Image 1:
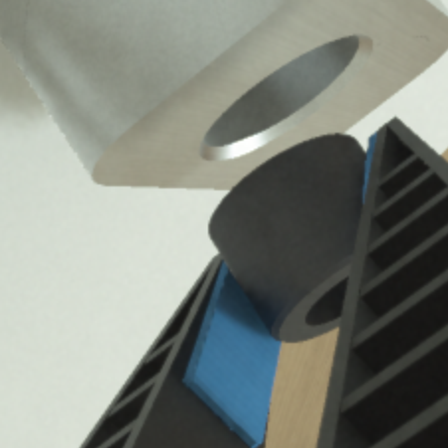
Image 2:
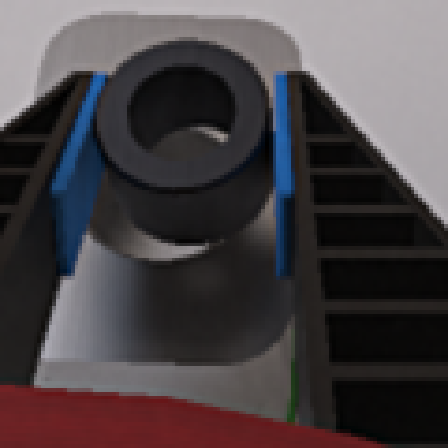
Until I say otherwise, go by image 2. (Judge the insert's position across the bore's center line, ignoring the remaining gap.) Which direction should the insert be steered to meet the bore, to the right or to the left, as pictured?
It should be steered to the left.
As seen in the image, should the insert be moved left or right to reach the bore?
Left
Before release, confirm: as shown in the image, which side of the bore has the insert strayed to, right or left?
Right
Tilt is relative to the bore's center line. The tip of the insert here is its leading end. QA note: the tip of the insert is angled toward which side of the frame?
Right
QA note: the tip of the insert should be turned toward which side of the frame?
Left
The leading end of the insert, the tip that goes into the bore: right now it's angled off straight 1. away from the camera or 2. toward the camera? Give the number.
1
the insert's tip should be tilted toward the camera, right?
yes
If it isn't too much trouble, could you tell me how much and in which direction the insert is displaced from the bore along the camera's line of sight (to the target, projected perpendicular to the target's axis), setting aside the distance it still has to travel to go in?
7.3 mm toward the camera
